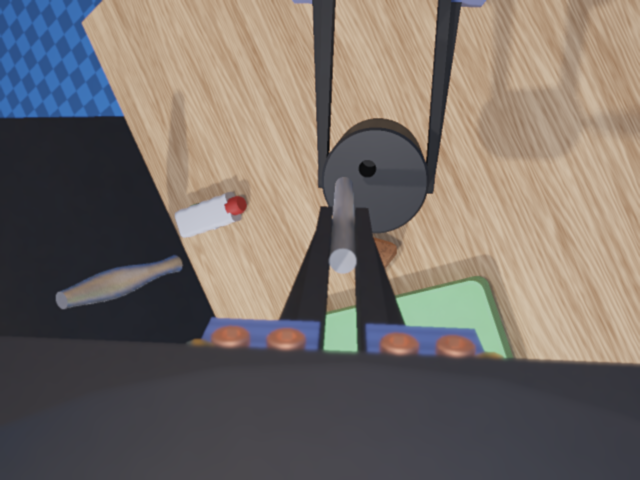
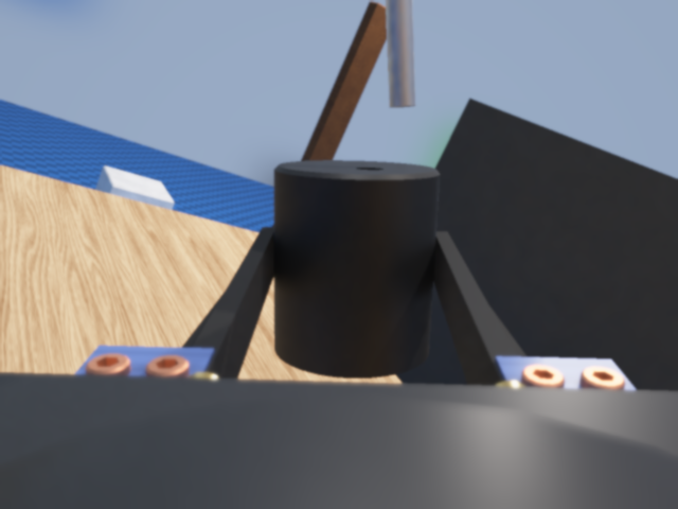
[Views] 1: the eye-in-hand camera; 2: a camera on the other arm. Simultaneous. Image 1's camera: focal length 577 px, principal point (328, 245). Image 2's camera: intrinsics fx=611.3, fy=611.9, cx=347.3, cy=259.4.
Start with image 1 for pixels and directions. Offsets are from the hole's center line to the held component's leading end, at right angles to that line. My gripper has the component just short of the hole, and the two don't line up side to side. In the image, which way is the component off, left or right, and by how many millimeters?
Left, 7.6 mm

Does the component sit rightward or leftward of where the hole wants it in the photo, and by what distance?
Leftward, 7.6 mm

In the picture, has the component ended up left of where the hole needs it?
Yes

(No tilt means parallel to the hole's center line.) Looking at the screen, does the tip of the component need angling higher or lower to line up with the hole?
Lower

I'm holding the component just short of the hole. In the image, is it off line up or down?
down

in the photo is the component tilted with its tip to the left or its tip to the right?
left

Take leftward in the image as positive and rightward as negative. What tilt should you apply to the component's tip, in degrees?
-4°

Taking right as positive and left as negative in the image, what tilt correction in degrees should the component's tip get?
4°
